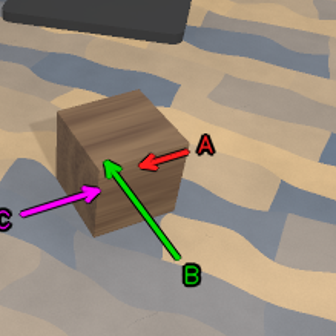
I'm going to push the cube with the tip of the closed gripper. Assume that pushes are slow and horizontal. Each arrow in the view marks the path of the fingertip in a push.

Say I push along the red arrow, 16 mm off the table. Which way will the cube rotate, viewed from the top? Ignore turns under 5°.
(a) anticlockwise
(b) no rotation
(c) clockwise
b
